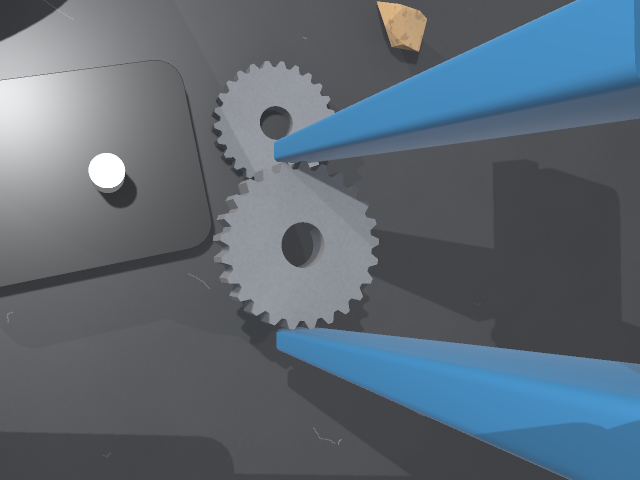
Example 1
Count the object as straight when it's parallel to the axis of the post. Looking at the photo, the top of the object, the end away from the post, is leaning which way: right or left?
right
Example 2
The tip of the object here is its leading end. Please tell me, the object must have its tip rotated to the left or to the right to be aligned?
To the right.
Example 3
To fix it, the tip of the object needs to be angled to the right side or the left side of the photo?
It needs to be angled to the right side.
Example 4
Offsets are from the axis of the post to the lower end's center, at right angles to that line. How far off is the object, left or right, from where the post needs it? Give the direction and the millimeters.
42.9 mm right
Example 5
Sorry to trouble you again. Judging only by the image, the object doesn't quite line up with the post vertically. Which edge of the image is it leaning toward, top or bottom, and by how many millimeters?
Bottom, 19.8 mm
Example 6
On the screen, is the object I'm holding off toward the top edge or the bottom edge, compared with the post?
bottom
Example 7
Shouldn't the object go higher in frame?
Yes
